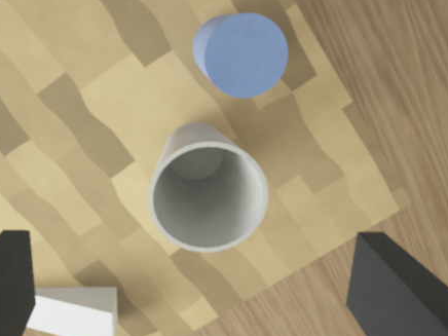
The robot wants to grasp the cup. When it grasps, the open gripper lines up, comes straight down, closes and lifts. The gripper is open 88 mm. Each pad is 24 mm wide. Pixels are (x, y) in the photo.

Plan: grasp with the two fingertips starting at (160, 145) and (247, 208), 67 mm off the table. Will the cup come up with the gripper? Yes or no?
Yes
